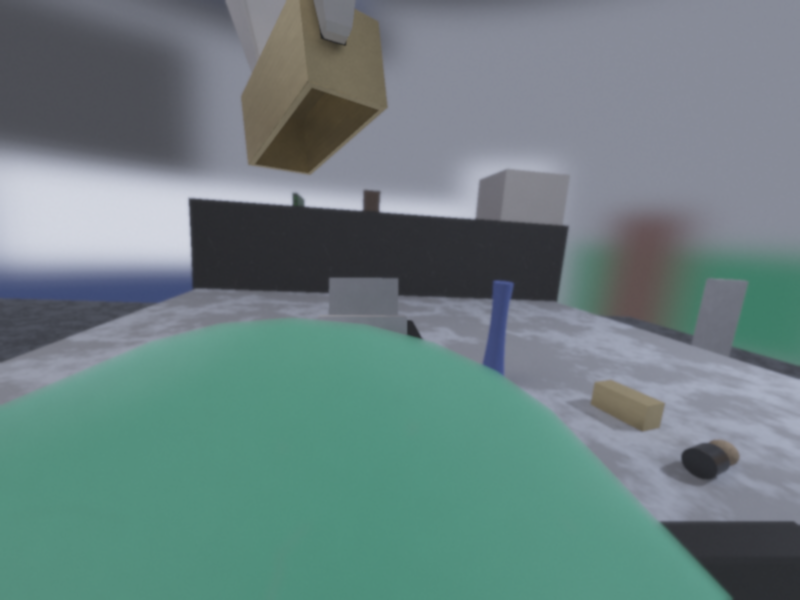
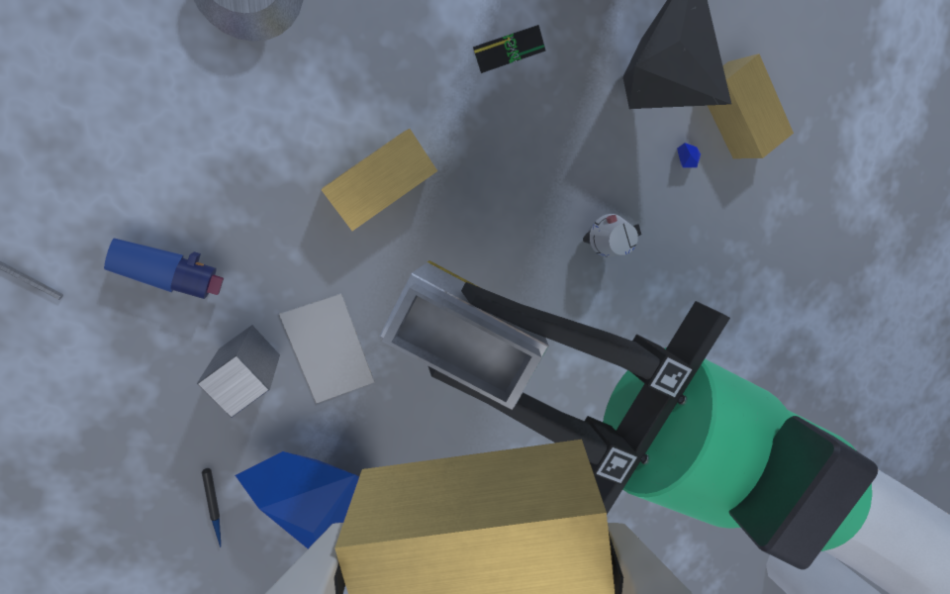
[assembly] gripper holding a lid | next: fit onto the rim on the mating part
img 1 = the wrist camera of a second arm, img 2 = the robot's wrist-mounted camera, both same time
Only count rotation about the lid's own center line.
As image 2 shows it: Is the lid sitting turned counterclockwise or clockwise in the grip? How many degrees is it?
Counterclockwise, 9°
